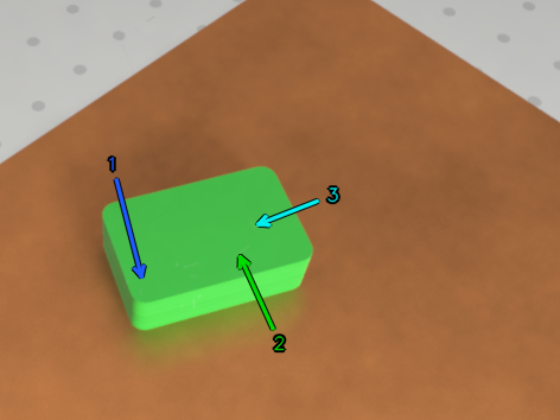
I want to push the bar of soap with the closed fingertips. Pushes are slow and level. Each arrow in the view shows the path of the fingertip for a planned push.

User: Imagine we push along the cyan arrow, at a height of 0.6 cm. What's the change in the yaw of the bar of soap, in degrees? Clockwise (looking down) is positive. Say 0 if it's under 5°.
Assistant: 0
